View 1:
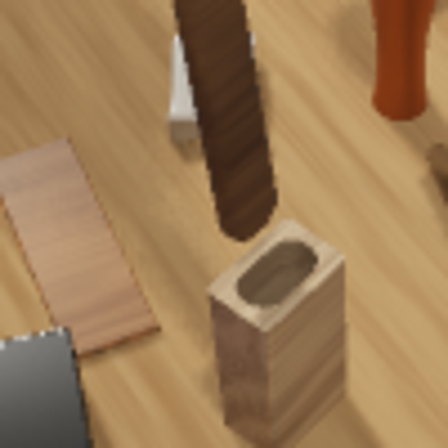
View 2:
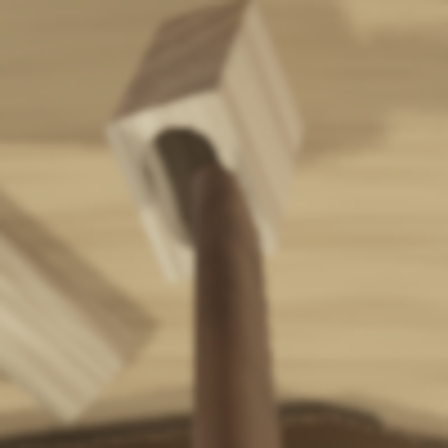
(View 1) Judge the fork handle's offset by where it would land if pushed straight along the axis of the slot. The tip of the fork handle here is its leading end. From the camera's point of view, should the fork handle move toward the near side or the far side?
Toward the near side.
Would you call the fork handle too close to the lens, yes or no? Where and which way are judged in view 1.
No
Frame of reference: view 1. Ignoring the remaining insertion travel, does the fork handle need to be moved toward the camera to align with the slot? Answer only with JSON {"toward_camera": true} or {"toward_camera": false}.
{"toward_camera": true}
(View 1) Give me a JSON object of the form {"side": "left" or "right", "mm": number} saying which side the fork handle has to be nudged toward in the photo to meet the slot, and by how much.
{"side": "right", "mm": 3.9}
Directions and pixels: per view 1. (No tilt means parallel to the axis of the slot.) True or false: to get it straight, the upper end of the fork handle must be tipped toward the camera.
True
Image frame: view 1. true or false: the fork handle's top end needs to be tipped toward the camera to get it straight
true
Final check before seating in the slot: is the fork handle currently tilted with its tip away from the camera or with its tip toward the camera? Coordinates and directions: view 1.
It is tilted with its tip 5.9° toward the camera.
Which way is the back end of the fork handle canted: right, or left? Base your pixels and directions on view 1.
It's canted left.
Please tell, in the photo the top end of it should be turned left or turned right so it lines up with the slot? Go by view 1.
right
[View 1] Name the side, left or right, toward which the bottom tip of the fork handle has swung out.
right
